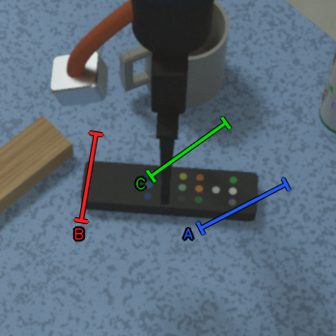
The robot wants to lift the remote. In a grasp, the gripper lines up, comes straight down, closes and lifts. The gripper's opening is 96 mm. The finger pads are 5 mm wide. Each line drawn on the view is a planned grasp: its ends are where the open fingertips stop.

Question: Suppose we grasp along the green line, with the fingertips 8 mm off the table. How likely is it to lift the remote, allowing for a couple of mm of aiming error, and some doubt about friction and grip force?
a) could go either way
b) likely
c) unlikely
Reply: c
